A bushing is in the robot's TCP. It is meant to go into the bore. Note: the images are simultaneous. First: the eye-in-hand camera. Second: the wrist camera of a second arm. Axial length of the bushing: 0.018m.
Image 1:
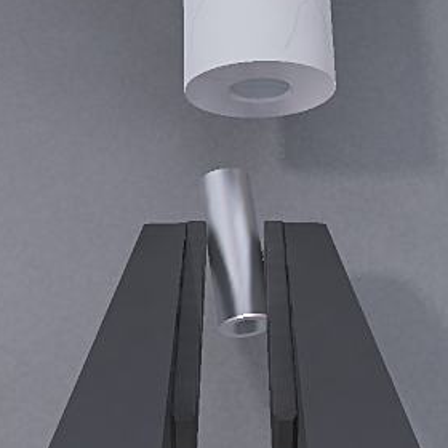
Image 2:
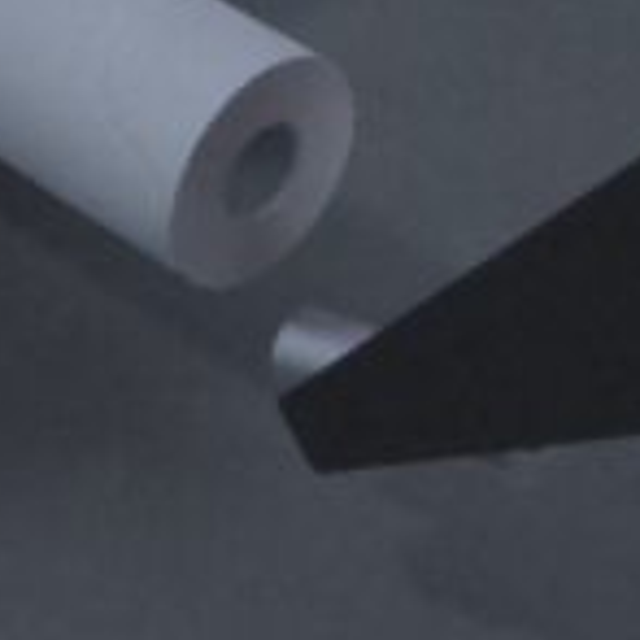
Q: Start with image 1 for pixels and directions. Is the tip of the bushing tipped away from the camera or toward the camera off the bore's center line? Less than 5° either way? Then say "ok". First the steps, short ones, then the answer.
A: If it were straight, the bushing would be seen about 72° from end-on
It's seen about 62° from end-on
Its rear end leans 72 - 62 = 10° toward the camera, so its tip points away from the camera
Final answer: Away
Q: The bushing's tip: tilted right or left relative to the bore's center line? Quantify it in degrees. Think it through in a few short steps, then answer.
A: Tip at [224, 181]
10 mm back along its center line: [236, 259]
If it were straight, that would be at [226, 265]
The difference has a component of 10.3 px right
At about 8.81 px/mm, that's 10.3 / 8.81 = 1.2 mm
Its rear end leans asin(1.2 / 10) = 7° that way, so its tip points left
Final answer: 7° left
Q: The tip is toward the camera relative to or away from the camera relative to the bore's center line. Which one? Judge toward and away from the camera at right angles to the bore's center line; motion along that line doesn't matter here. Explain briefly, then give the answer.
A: Image 1: tip at [224, 181], bore at [260, 90]
Image 2: tip at [300, 350], bore at [263, 174]
Let g be the gap along the axis, d the offset away from image 1's camera, and s the offset to the right in image 1
s ≈ -4.5 mm
In image 1 it looks 10.5 mm out along the axis: 0.93 g + 0.37 d + 0.01 s = 10.5
In image 2 it looks 8.8 mm across the axis (down is positive): 0.71 d - 0.71 s = 8.8
Solving: g = 8.2 mm, d = 7.9 mm
Final answer: Away
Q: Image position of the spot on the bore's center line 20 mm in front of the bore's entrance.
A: [266, 263]
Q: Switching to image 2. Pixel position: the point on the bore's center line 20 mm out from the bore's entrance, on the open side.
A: [495, 312]
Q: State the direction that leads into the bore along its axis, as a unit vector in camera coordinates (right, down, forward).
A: [-0.60, -0.43, 0.67]
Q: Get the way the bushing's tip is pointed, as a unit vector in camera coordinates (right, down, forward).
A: [-0.66, -0.23, 0.71]
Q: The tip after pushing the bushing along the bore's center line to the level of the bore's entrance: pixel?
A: [211, 293]
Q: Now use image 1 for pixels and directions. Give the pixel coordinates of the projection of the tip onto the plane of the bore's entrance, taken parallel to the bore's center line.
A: [222, 116]
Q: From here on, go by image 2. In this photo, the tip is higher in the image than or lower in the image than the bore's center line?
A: Lower
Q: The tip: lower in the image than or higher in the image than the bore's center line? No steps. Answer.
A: Lower
